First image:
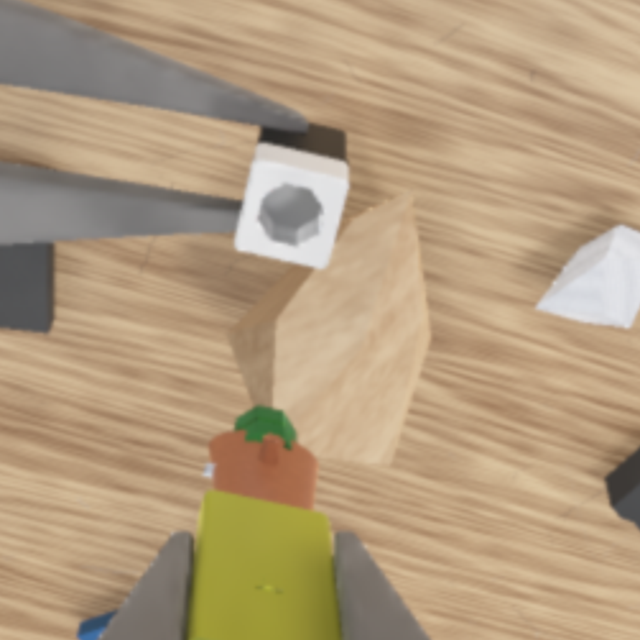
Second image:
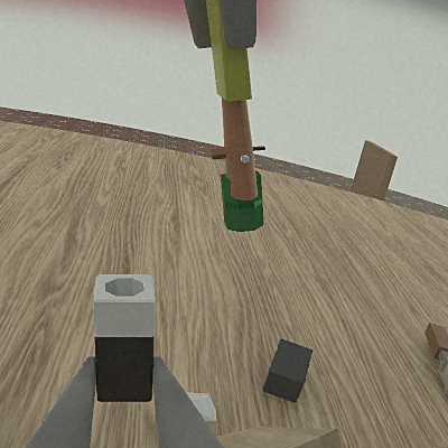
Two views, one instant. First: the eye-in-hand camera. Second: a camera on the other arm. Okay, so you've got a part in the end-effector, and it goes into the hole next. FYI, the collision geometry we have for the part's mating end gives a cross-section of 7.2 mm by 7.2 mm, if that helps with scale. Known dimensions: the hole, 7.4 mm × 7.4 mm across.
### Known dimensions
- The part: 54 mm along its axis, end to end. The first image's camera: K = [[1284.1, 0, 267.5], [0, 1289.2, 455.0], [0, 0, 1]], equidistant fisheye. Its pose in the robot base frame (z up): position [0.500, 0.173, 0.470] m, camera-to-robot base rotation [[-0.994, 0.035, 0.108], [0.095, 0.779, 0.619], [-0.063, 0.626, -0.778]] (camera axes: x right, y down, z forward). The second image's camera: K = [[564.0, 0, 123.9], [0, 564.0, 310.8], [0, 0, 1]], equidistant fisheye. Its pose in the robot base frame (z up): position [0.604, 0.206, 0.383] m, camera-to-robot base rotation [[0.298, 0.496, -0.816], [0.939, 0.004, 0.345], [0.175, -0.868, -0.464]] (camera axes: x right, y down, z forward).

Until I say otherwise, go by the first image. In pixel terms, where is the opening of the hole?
[290, 215]

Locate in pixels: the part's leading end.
[263, 434]

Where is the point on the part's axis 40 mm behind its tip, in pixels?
[263, 591]

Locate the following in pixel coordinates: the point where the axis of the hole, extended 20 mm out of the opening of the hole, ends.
[284, 275]

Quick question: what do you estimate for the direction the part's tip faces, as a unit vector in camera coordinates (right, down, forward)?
[0.00, -0.36, 0.93]

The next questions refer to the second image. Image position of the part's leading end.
[244, 225]

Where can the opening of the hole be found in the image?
[124, 286]

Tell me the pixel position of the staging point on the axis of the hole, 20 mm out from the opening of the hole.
[124, 186]

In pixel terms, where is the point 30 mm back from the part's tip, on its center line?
[230, 67]

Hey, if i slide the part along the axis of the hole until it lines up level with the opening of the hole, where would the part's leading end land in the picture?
[238, 281]

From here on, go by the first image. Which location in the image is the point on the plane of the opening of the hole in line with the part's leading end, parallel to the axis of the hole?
[268, 389]

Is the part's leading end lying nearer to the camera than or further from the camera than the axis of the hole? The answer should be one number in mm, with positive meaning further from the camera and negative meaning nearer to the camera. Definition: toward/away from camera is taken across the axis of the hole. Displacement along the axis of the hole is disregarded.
22.9

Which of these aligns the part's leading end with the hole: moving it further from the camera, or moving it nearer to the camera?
Nearer

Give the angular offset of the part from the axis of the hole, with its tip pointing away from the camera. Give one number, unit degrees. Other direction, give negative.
8

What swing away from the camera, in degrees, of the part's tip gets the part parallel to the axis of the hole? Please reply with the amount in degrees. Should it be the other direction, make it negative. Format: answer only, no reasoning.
-8
